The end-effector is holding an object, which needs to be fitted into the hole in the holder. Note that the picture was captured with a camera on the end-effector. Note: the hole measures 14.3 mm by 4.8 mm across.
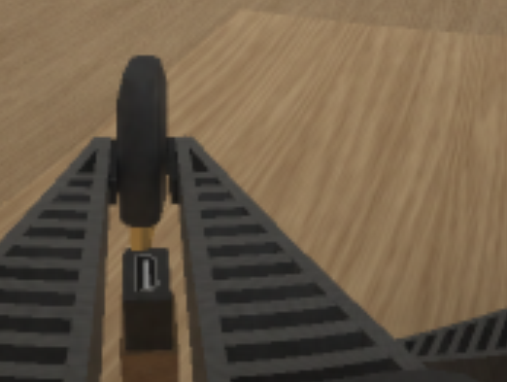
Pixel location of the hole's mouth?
[146, 272]
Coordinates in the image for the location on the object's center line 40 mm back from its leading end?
[142, 93]
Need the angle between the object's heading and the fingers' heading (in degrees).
90°
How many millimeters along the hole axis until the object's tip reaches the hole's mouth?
14.9 mm
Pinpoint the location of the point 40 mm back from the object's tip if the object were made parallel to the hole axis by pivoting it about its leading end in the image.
[138, 98]
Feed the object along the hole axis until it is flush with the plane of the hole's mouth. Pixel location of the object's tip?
[146, 278]
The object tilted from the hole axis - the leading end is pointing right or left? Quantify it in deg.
left, 1°
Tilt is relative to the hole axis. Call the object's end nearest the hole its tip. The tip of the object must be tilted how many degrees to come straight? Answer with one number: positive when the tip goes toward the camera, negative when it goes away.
-4°
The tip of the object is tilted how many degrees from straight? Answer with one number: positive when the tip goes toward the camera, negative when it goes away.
+4°
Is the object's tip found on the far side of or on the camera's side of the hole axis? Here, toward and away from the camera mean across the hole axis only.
camera's side
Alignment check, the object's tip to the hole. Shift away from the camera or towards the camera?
away
